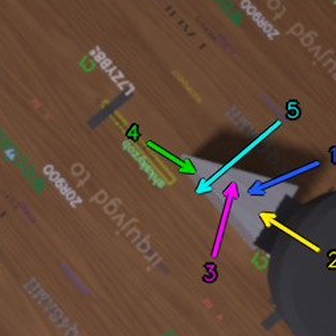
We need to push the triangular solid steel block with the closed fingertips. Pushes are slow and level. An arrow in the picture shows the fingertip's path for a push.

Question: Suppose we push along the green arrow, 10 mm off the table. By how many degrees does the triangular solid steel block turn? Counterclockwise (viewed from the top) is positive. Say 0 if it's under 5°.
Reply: 0
